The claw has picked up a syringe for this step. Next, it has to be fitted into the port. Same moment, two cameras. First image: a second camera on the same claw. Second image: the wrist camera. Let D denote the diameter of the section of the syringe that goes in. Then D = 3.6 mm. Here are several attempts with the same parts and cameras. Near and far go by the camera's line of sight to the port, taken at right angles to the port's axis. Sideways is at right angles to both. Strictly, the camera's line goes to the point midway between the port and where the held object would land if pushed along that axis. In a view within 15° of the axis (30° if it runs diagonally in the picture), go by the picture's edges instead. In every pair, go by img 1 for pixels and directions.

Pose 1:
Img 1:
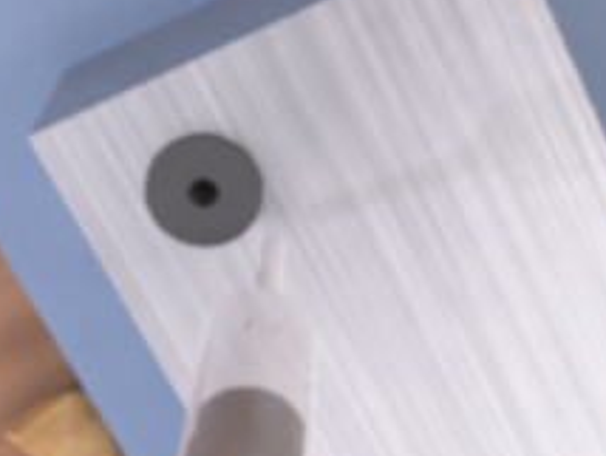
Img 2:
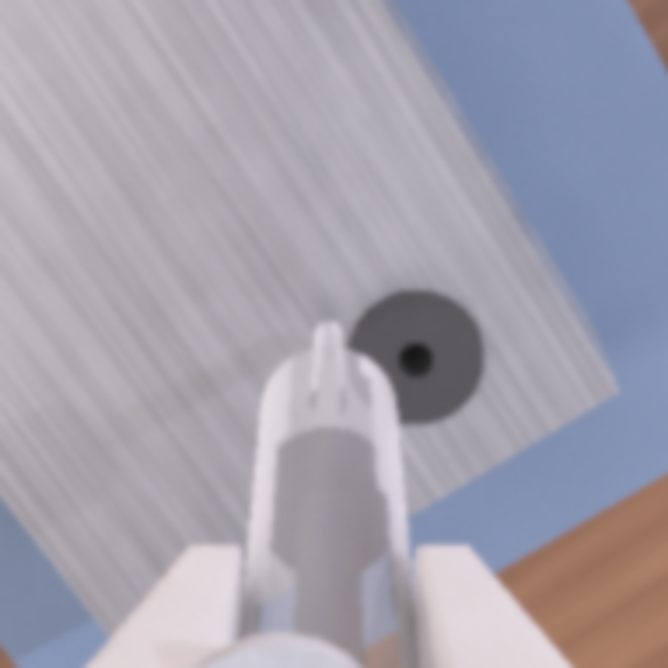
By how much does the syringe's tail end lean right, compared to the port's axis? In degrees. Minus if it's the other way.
0.0

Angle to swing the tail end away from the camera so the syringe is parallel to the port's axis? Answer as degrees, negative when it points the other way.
0.0

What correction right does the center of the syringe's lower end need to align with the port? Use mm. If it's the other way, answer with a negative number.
-9.6

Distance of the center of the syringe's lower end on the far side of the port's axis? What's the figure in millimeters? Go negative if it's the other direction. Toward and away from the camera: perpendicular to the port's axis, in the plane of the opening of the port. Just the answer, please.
3.5
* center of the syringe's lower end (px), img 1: (273, 244)

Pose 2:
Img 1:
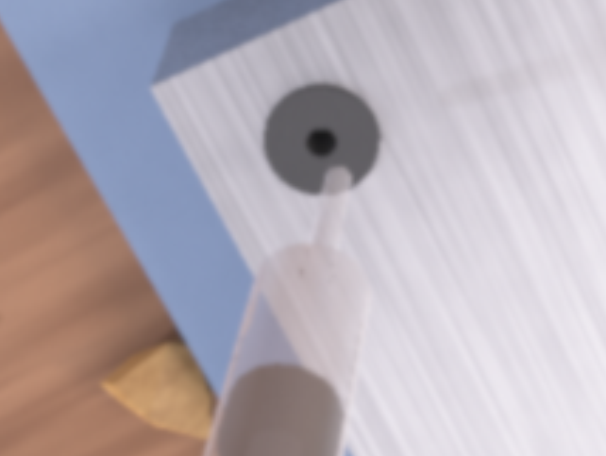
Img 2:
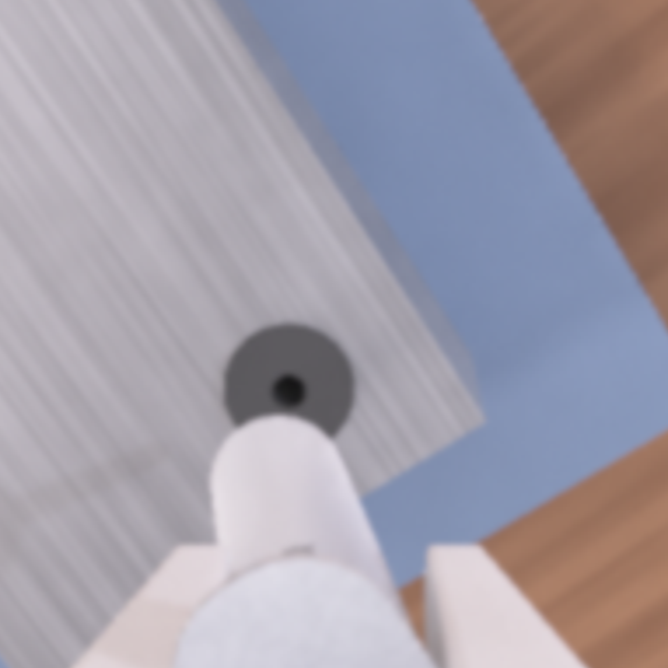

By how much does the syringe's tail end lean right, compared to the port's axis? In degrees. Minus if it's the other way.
-5.2

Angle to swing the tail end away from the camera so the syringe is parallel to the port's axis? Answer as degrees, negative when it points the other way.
-7.5

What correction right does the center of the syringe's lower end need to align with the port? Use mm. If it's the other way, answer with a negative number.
-2.4

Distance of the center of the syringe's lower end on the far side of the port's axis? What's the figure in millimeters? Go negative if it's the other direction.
-0.6
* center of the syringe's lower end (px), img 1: (338, 176)

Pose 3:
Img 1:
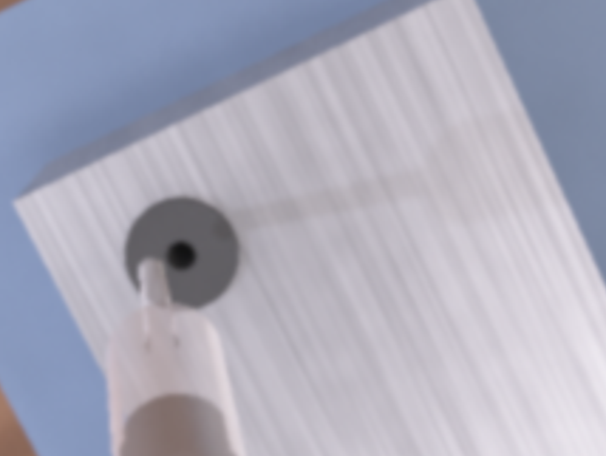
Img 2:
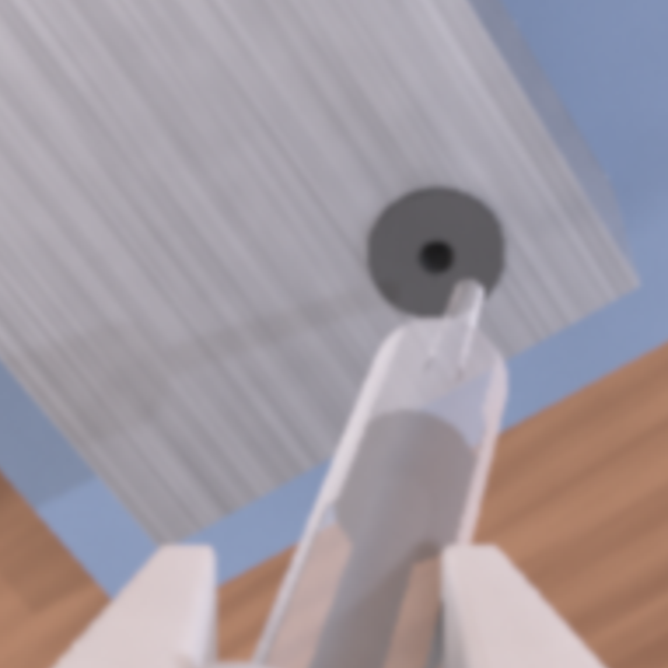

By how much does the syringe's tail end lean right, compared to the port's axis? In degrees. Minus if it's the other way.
11.1

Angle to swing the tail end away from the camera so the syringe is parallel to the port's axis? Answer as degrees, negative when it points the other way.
-4.2

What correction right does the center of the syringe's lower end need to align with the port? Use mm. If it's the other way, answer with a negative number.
2.9
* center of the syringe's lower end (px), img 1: (151, 269)

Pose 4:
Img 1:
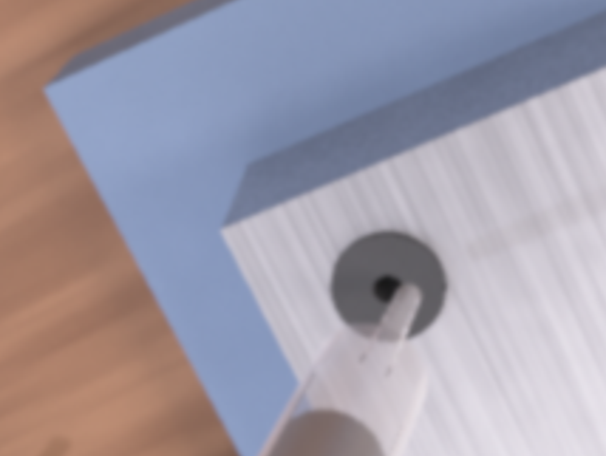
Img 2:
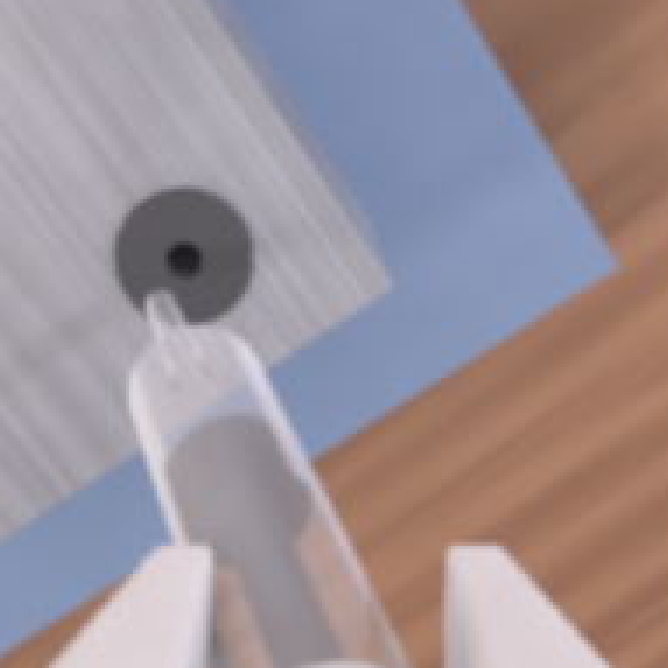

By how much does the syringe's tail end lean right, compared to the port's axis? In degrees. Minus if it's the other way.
-7.7

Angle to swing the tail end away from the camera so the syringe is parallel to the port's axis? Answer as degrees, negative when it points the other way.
1.0

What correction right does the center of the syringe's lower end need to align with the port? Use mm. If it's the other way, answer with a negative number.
-2.7

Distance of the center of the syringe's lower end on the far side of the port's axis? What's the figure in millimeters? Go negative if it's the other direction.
-2.4
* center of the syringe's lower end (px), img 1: (409, 295)
